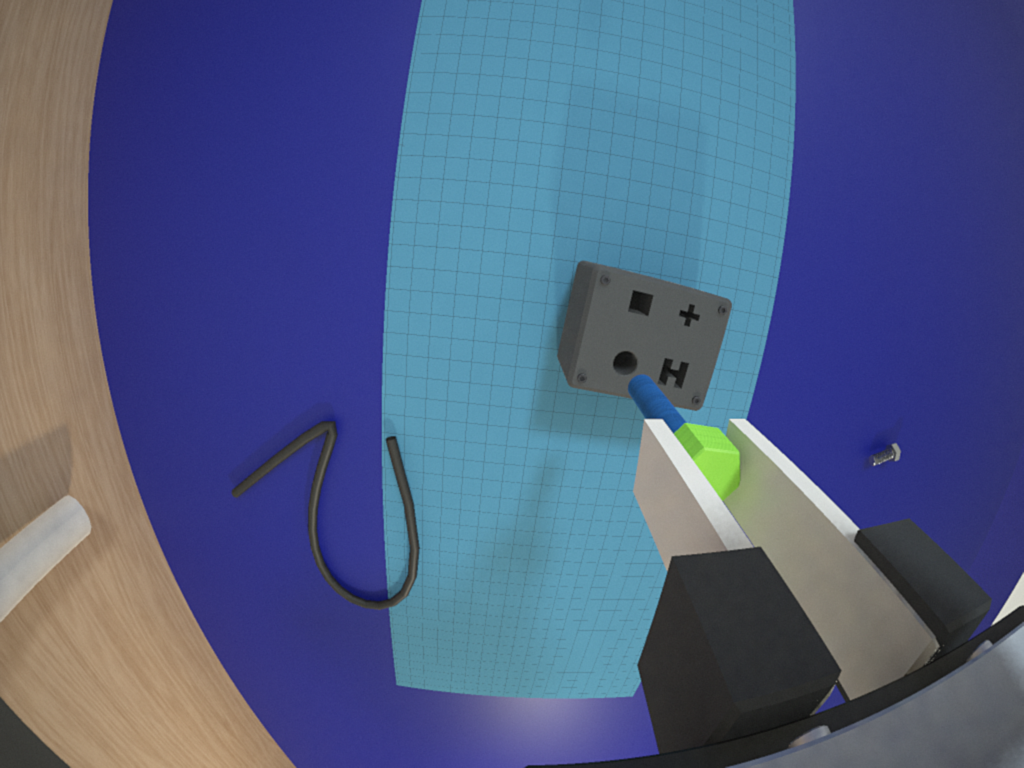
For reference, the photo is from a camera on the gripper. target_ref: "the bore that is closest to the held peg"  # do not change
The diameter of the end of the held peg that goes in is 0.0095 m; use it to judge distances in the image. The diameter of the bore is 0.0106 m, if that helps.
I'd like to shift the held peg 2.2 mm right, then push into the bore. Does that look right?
No. Tilt the held peg's rear end 2.0 degrees left and 4.8 degrees toward the top of the picture, pivoting on its leading end. Then make that move, and guide it straight in.

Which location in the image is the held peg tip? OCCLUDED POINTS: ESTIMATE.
(639, 385)

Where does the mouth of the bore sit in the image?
(625, 363)

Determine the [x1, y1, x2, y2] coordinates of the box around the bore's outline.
[613, 351, 637, 375]

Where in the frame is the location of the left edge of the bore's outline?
(613, 363)

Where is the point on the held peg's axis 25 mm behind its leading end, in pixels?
(663, 417)

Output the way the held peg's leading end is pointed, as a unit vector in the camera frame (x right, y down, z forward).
[-0.04, -0.39, 0.92]

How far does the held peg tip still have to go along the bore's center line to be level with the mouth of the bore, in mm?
30.0 mm

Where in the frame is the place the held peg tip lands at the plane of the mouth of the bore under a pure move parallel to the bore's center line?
(620, 363)

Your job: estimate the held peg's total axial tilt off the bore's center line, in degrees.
5.3
